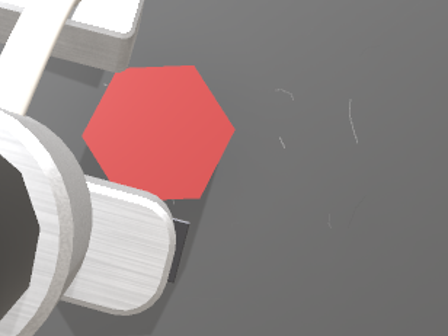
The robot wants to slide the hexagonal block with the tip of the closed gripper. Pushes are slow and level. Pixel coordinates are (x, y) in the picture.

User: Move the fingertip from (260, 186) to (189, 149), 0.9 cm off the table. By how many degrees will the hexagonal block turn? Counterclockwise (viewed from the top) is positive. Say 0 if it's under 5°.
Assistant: 0
